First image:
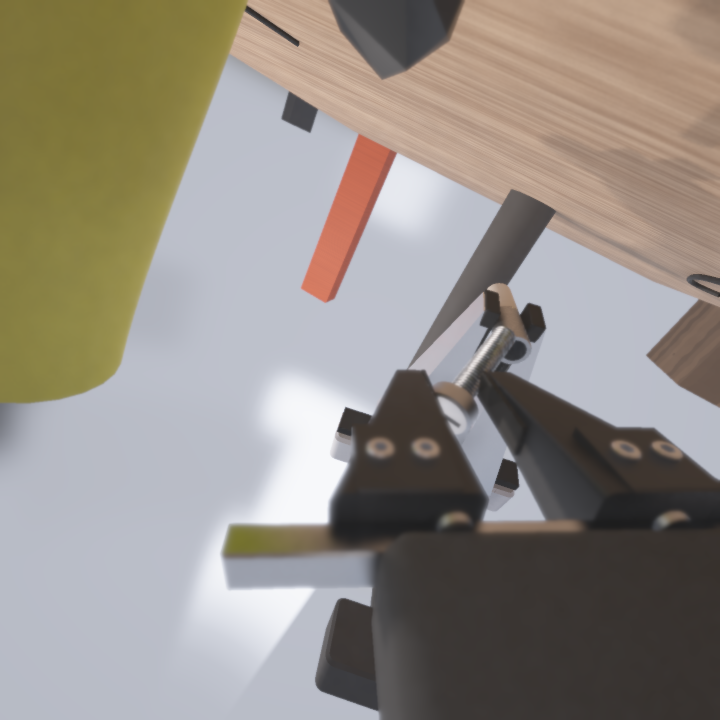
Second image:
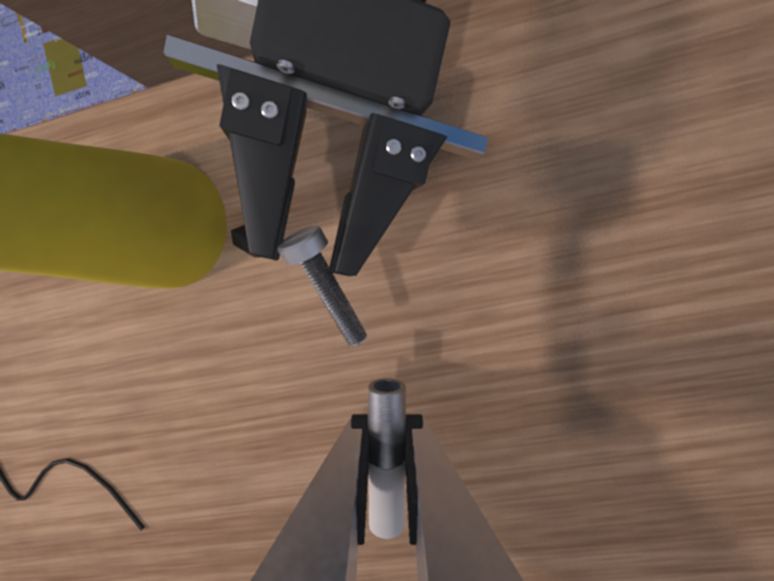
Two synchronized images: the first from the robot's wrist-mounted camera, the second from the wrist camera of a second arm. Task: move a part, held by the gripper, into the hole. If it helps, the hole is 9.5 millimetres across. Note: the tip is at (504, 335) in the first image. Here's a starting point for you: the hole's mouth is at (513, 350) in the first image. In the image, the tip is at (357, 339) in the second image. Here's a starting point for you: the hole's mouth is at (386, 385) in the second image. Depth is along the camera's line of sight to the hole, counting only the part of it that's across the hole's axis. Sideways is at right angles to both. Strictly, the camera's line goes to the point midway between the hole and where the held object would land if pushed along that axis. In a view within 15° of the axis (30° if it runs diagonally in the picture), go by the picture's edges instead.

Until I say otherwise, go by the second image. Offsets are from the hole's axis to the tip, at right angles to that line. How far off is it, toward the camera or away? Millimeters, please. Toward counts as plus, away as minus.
-11 mm
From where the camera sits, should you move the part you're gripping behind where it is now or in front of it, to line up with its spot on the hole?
In front
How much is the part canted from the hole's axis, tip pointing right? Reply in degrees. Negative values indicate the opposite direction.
24.3
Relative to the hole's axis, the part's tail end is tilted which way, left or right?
left
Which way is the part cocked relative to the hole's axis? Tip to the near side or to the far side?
far side
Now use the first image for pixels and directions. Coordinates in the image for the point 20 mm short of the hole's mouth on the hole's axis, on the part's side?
(522, 380)
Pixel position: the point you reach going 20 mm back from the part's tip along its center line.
(479, 368)
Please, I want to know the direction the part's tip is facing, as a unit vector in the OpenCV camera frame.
[0.62, -0.56, 0.56]
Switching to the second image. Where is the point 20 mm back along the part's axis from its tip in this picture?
(332, 295)
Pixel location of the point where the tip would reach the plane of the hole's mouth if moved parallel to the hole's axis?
(358, 372)
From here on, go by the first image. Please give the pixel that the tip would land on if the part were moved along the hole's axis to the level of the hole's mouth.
(500, 318)
